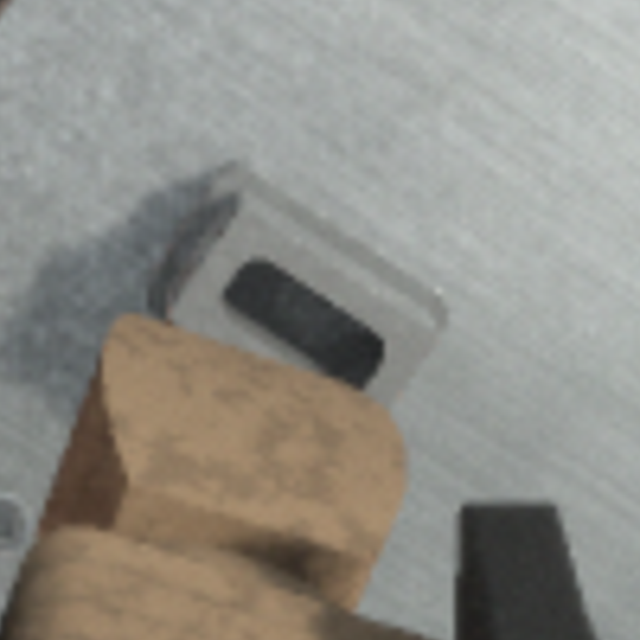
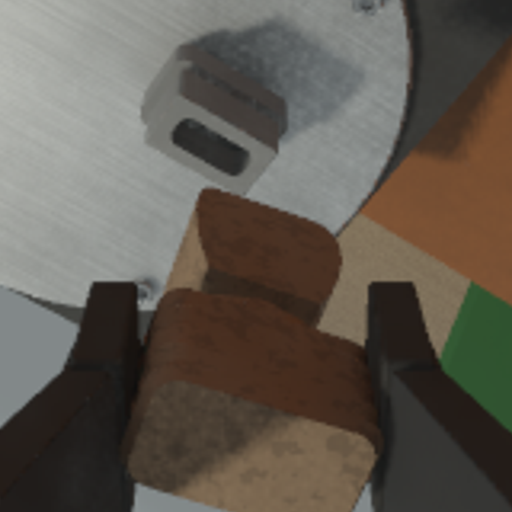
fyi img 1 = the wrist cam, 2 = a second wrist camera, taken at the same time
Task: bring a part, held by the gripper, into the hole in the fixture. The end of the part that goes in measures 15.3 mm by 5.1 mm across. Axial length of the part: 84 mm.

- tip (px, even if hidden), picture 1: (219,366)
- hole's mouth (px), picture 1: (303,327)
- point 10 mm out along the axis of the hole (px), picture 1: (308,346)
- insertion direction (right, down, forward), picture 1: [-0.02, -0.23, 0.97]
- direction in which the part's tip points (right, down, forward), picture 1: [0.00, -0.41, 0.91]
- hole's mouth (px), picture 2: (211,147)
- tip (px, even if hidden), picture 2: (251,212)
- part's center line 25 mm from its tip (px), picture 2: (251,267)
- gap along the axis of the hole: 23 mm
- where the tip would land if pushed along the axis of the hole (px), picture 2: (254,150)
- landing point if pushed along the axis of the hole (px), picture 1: (214,320)

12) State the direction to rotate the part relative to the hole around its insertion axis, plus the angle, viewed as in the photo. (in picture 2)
clockwise, 14°

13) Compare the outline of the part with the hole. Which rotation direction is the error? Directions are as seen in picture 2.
Counterclockwise

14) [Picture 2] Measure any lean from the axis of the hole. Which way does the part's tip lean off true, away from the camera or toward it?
Away

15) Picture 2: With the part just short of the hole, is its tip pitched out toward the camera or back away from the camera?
Back away from the camera

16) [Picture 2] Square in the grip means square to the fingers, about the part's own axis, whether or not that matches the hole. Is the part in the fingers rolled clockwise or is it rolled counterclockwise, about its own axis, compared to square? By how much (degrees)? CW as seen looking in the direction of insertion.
20° clockwise

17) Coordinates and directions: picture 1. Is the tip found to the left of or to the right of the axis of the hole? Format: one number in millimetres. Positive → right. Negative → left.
-9

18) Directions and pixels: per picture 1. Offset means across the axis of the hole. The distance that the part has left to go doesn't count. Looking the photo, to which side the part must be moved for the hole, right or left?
Right

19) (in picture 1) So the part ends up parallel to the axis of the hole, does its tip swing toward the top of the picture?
no
